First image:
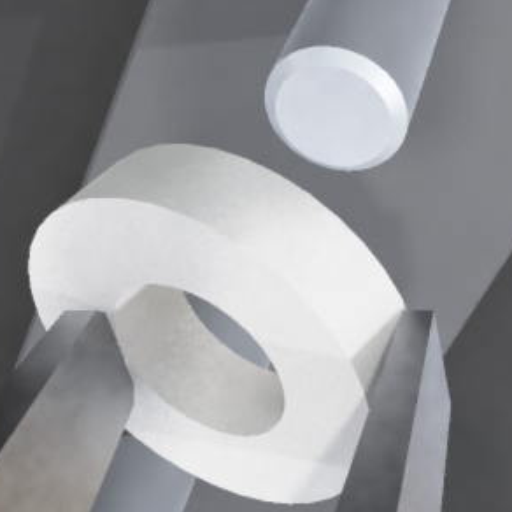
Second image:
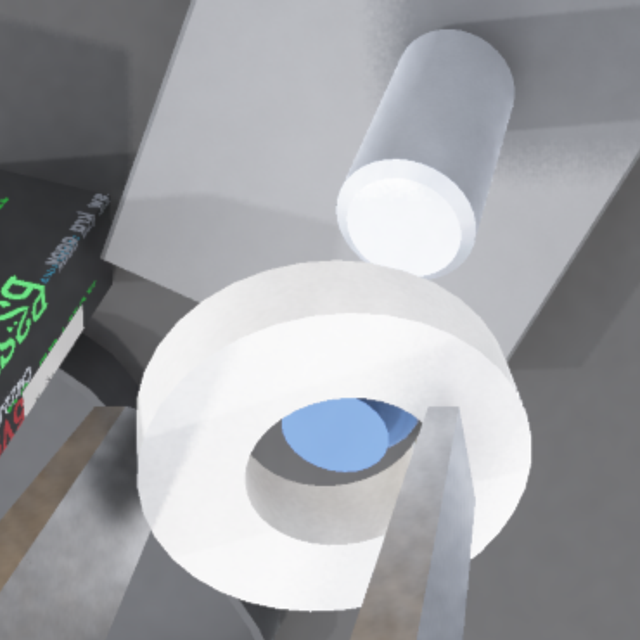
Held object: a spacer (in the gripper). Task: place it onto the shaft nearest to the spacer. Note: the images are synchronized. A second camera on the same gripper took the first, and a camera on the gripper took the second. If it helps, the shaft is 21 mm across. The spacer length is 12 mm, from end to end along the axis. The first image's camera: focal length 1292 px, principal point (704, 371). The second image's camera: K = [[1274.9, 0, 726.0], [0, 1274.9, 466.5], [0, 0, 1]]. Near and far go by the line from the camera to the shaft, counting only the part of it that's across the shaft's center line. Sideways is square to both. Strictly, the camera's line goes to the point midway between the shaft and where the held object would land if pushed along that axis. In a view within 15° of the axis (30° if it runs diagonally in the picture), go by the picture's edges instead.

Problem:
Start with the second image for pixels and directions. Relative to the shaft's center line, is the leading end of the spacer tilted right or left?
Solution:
left
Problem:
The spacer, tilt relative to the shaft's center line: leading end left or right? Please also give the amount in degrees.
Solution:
left, 17.6°
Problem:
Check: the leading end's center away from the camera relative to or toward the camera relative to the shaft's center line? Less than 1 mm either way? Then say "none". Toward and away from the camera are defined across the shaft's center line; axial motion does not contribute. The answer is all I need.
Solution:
none
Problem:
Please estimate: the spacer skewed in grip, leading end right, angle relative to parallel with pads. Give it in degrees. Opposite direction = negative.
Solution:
-19.7
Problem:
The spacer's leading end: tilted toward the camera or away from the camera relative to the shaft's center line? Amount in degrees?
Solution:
away, 9.0°
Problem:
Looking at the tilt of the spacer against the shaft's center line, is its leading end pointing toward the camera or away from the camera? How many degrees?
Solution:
away, 9.0°
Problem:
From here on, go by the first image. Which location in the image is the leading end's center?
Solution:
(257, 304)
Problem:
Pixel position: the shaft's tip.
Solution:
(333, 117)
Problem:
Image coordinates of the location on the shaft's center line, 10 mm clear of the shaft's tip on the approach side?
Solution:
(318, 153)
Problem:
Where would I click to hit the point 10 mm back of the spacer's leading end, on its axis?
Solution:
(207, 355)
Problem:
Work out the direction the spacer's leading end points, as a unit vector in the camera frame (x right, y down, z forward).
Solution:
[0.34, -0.62, 0.70]
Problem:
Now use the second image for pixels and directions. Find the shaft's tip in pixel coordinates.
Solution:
(404, 228)
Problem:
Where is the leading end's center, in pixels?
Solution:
(333, 416)
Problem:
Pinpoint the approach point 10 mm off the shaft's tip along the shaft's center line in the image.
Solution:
(391, 264)
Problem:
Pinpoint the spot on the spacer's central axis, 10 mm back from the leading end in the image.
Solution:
(343, 466)
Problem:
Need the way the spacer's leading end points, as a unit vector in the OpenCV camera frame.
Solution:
[-0.34, -0.62, 0.71]
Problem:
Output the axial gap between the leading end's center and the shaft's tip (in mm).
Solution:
45 mm
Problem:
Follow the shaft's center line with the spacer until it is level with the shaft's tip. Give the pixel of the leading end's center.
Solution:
(402, 229)
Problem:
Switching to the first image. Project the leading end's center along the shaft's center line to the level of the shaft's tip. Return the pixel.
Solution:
(335, 116)
